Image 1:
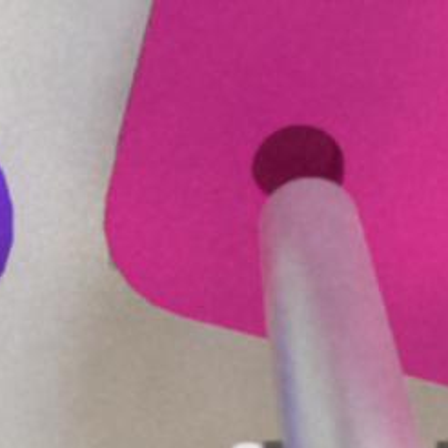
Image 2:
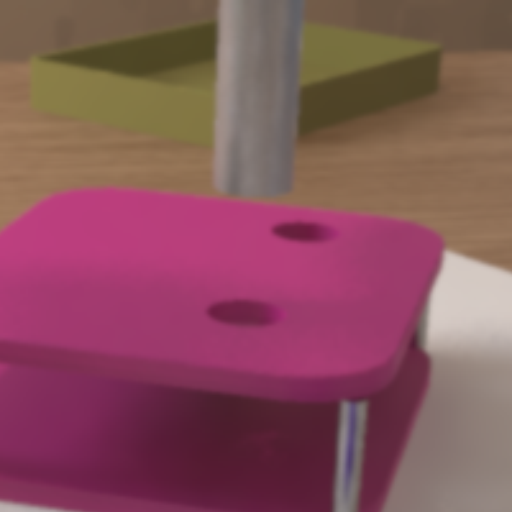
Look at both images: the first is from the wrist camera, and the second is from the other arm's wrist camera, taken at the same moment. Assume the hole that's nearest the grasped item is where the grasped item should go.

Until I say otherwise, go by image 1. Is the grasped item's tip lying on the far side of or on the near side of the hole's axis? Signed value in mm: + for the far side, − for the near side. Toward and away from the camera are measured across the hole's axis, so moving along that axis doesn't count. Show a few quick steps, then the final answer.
Image 1: tip at [308, 226], hole at [298, 170]
Image 2: tip at [253, 186], hole at [246, 312]
Let g be the gap along the axis, d the offset away from image 1's camera, and s the offset to the right in image 1
s ≈ 0.0 mm
In image 1 it looks 8.1 mm out along the axis: 0.33 g + 0.94 d = 8.1
In image 2 it looks 22.8 mm out along the axis: 0.95 g + 0.09 d + 0.31 s = 22.8
Solving: g = 24.0 mm, d = 0.2 mm
=> +0.2

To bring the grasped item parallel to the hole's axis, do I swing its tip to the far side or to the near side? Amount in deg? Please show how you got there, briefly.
If it were straight, the grasped item would be seen about 22° from end-on
It's seen about 22° from end-on
Its rear end leans 22 - 22 = 0°
=> 0°

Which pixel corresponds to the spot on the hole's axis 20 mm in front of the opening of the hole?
[306, 215]

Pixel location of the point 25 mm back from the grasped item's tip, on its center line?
[321, 298]

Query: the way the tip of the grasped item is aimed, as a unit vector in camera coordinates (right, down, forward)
[0.00, -0.52, 0.86]

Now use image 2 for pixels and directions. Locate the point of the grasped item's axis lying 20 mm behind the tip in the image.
[258, 73]

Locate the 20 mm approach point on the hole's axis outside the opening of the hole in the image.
[251, 208]

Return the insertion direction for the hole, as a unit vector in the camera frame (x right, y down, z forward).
[-0.04, 0.87, 0.50]

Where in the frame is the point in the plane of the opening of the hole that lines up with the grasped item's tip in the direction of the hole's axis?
[247, 312]

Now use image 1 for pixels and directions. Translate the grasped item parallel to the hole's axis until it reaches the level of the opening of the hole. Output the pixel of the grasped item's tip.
[298, 171]

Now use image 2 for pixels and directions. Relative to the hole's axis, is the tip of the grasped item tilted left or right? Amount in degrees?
0°
